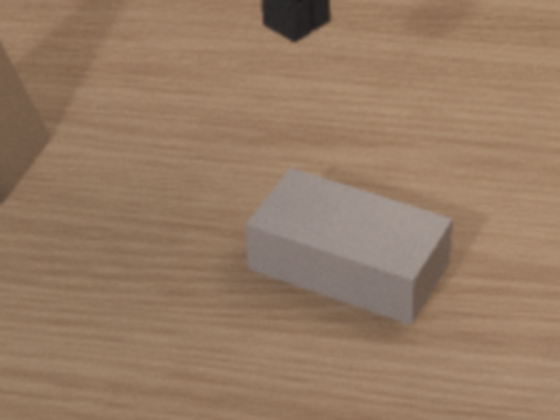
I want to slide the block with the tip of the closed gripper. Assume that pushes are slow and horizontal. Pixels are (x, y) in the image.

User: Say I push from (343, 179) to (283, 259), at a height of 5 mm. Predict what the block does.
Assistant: It slides, and turns counterclockwise by about 50° (seen from above).
